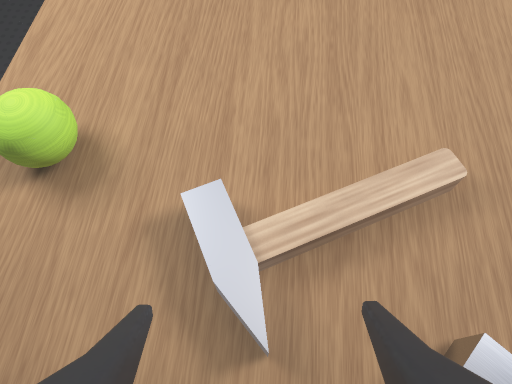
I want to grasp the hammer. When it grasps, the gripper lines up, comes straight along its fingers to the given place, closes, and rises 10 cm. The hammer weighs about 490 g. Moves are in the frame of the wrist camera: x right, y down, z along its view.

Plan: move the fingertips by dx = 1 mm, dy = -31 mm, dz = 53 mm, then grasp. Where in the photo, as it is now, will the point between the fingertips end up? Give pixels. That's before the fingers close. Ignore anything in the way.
(258, 223)

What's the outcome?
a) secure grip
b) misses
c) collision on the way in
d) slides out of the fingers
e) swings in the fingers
b
